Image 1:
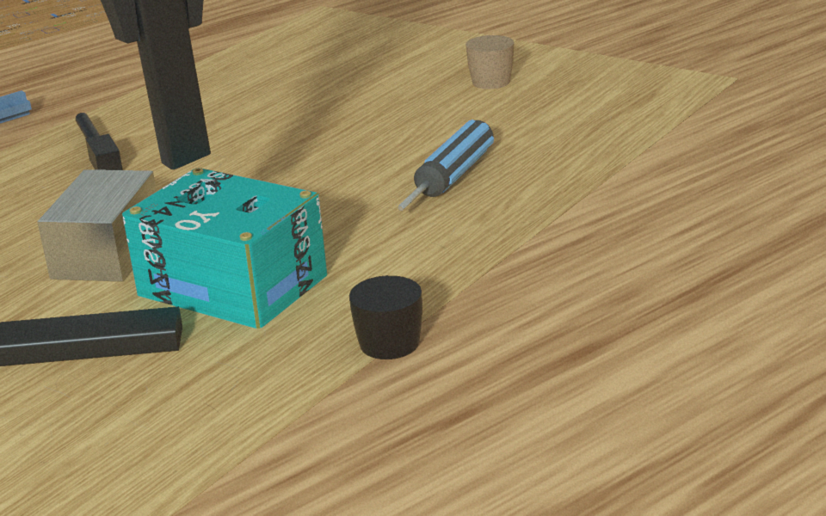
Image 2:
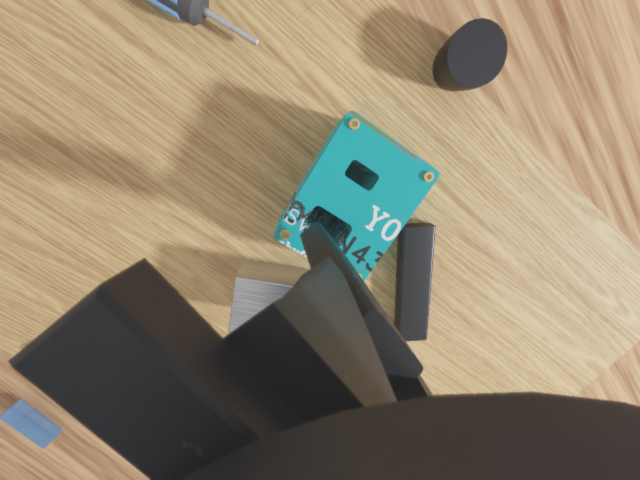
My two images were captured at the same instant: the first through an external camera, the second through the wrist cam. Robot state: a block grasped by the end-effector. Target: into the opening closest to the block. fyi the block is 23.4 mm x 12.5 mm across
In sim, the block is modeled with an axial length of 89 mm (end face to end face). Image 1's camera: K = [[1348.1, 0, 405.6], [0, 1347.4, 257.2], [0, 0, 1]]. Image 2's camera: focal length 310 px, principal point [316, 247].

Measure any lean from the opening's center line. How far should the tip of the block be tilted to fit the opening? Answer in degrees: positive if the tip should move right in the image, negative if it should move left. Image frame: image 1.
-2°
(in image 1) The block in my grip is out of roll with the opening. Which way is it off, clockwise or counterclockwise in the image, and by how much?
Clockwise, by 20°.
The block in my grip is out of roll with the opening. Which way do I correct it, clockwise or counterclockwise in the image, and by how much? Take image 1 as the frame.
Counterclockwise, by 20°.
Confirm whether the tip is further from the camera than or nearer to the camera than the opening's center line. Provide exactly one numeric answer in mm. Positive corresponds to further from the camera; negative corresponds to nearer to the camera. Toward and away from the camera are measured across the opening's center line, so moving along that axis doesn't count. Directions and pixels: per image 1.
+6
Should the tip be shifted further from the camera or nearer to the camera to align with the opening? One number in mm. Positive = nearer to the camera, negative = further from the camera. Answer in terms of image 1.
+6
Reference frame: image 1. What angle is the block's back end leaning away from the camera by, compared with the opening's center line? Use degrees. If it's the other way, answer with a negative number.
-5
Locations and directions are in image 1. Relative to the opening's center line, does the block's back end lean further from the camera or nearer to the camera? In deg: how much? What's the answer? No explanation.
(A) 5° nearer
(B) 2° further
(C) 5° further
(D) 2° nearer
A
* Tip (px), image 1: [186, 157]
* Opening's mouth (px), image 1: [200, 192]
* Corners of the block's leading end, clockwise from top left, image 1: [159, 162], [199, 145], [212, 153], [172, 170]
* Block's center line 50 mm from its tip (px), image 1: [168, 66]
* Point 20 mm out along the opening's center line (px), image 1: [195, 156]
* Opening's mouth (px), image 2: [328, 226]
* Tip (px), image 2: [322, 244]
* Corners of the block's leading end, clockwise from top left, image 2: [298, 235], [318, 219], [345, 254], [326, 268]
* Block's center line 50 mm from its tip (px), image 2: [344, 286]
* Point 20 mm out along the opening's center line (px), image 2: [331, 235]
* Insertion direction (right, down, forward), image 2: [-0.05, -0.29, 0.95]
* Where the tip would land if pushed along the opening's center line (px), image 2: [320, 236]
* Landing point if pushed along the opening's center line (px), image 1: [191, 189]
